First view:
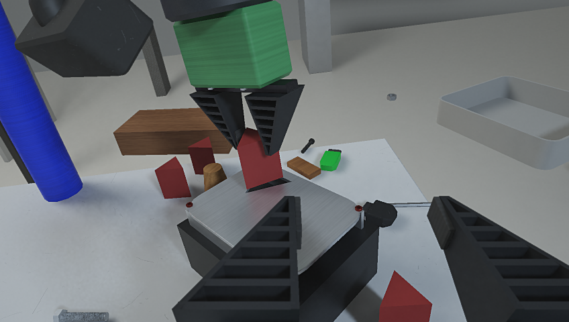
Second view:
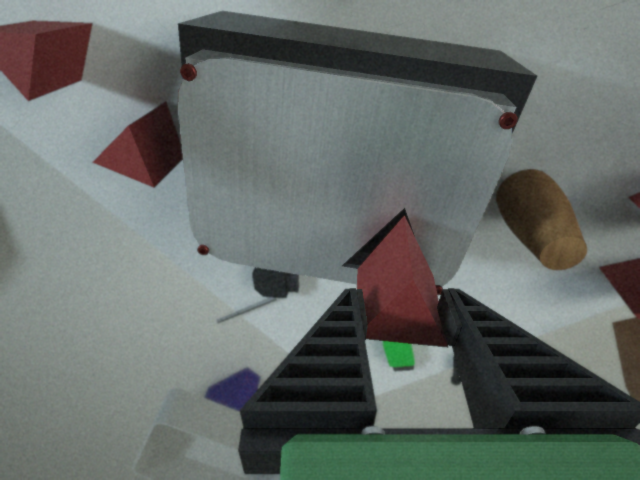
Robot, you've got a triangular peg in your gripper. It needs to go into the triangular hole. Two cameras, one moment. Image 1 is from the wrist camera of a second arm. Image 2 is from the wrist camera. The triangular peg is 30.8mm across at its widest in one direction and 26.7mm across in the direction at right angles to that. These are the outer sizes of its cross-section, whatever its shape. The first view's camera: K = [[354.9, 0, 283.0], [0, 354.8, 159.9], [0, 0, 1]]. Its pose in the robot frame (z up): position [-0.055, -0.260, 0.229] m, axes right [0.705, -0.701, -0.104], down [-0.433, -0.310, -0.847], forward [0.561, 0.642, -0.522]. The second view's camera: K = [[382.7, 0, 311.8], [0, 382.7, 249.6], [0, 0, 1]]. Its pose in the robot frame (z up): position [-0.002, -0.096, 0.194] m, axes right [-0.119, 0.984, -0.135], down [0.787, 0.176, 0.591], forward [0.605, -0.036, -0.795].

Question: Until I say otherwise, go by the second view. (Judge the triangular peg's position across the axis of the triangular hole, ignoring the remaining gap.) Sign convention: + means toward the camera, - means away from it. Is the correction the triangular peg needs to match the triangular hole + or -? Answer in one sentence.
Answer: The correction is -.
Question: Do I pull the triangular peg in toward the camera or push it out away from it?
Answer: Push it out away from the camera, 1.3 mm.
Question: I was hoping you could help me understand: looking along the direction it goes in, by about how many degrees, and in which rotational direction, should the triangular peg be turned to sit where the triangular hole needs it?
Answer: 6.1° clockwise
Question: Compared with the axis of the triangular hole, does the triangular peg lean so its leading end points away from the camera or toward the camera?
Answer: Away
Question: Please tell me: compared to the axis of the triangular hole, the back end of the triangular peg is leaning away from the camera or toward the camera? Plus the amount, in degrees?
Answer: Toward, 2.1 degrees
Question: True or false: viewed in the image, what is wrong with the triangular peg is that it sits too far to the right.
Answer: True
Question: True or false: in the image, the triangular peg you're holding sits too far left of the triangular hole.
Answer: False
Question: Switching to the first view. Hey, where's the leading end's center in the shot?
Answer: [261, 177]
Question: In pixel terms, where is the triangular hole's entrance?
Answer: [265, 180]
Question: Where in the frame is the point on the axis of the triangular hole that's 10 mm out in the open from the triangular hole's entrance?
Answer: [264, 169]
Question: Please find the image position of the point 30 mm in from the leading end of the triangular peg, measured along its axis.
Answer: [255, 145]
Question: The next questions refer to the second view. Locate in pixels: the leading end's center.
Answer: [398, 254]
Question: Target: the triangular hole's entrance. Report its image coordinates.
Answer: [391, 253]
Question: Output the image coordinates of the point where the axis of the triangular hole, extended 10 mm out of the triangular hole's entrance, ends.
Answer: [391, 268]
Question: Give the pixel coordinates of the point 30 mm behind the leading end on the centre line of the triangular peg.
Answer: [402, 305]
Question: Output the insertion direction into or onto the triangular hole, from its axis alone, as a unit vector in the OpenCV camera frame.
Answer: [0.14, -0.59, 0.80]
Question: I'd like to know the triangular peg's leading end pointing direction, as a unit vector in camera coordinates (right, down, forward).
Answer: [0.13, -0.56, 0.82]
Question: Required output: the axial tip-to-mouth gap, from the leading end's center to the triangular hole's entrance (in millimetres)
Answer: 2.7 mm
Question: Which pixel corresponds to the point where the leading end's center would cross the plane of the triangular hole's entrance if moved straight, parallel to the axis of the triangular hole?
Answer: [397, 250]
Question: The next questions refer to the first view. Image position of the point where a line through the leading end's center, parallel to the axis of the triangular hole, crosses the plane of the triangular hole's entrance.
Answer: [262, 180]
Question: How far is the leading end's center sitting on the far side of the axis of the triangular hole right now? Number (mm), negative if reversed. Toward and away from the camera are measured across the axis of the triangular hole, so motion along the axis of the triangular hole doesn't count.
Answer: 0.5
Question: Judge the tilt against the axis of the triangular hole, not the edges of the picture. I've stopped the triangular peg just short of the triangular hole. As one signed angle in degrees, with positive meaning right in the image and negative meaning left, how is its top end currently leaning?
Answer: -1.8°
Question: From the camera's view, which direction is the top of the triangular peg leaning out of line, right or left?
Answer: Left
